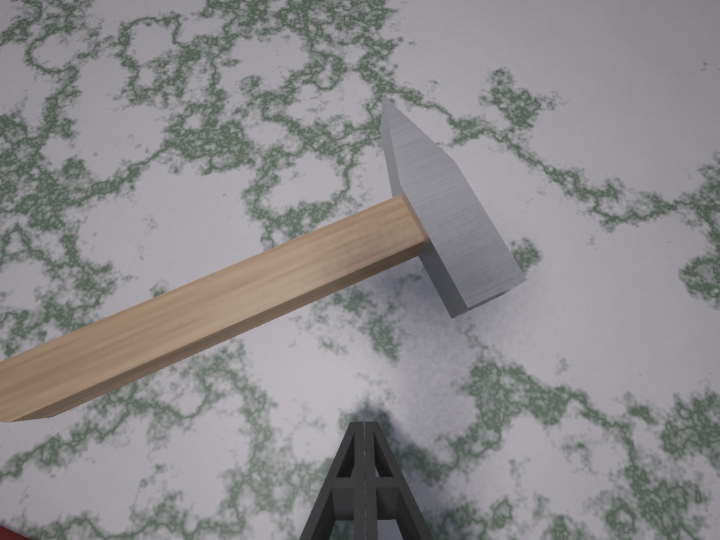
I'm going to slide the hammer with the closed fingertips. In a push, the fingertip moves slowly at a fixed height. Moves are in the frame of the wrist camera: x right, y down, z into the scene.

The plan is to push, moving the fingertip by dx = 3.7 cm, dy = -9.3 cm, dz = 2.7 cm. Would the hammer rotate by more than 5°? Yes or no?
Yes

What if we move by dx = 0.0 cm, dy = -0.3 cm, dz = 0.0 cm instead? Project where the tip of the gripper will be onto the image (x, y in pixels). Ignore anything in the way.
(364, 426)

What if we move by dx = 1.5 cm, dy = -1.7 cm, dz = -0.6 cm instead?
(411, 392)
